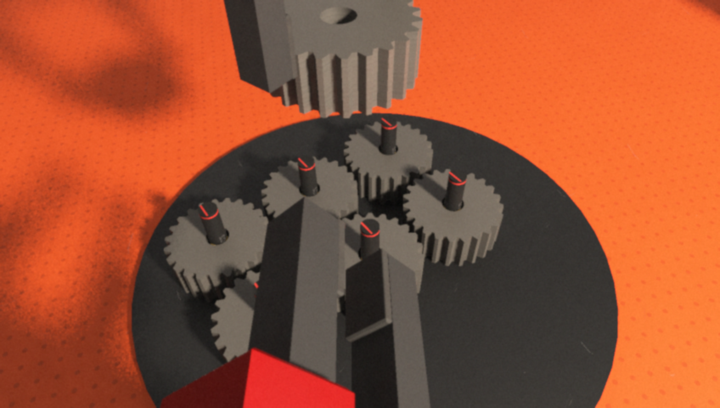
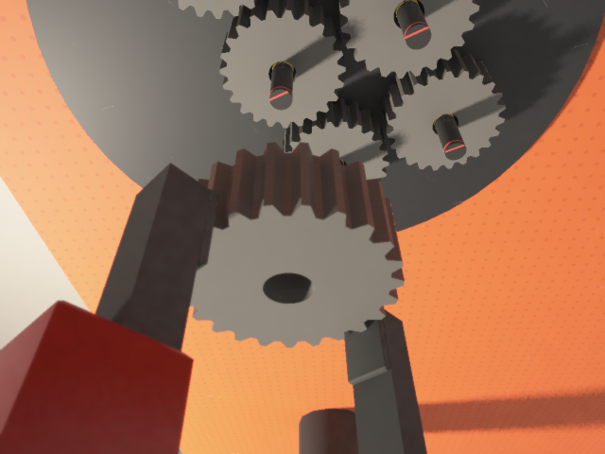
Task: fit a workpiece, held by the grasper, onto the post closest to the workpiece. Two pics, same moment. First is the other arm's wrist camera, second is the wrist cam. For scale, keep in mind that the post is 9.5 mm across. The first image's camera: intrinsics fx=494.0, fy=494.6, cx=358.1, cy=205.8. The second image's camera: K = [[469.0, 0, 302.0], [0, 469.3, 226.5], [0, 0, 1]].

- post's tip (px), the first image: [369, 226]
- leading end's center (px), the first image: [340, 72]
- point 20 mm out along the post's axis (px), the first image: [369, 197]
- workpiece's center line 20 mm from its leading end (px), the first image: [338, 19]
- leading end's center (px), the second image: [289, 225]
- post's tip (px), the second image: [280, 99]
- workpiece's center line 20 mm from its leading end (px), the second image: [288, 284]
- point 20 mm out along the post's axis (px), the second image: [279, 126]
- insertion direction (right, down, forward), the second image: [0.00, -0.71, 0.70]
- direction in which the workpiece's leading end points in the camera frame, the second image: [-0.01, -0.72, 0.70]
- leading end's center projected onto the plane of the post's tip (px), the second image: [293, 78]
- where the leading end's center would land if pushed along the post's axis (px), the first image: [348, 220]
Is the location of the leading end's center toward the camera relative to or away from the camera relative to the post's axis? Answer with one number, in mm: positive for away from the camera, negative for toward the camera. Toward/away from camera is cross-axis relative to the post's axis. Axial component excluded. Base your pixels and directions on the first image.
3.9
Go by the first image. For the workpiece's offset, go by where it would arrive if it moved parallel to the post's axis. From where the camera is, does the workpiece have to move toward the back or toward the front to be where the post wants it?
front
